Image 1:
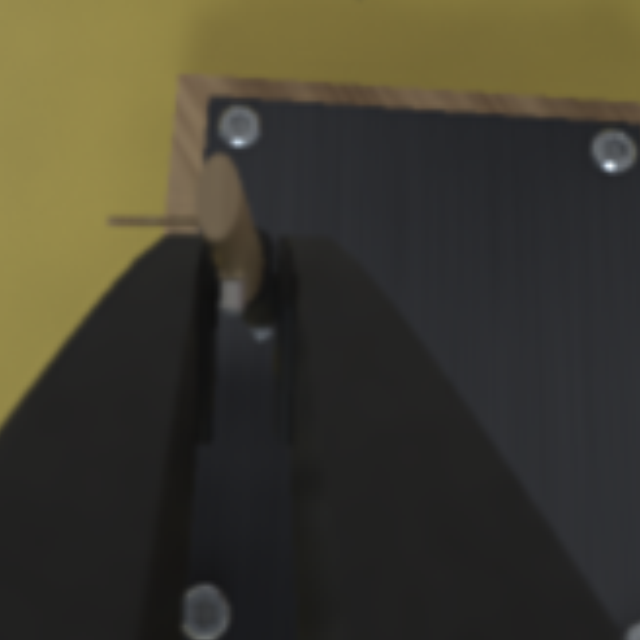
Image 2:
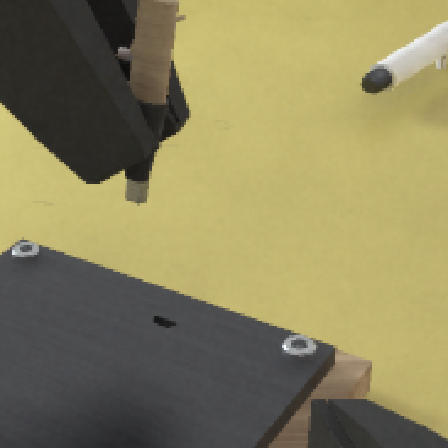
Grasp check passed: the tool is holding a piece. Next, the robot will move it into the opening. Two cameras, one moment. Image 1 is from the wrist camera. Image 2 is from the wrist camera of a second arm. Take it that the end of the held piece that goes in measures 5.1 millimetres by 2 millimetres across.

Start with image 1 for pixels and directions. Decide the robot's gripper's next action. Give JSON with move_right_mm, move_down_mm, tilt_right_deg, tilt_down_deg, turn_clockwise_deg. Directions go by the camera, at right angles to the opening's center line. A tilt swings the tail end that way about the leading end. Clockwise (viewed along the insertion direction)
{"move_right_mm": 0.7, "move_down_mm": -6.8, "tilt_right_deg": 7, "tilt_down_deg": 5, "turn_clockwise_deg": 3}
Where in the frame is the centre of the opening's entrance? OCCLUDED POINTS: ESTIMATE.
(264, 308)
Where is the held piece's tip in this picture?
(264, 320)
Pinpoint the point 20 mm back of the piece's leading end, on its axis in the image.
(246, 271)
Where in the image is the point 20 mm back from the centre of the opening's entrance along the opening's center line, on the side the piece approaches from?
(268, 279)
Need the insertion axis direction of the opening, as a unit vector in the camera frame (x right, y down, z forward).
[0.01, 0.39, 0.92]
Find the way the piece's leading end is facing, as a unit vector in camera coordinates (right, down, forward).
[0.13, 0.46, 0.88]
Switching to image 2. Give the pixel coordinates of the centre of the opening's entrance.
(163, 322)
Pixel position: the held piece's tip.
(133, 200)
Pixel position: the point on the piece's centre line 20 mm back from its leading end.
(145, 109)
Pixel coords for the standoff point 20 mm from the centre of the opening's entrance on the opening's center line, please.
(162, 243)
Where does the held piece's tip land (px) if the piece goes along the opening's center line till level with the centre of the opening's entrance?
(137, 311)
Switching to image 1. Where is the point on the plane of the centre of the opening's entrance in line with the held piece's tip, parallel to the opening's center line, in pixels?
(260, 355)
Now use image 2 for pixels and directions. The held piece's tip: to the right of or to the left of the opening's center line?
left
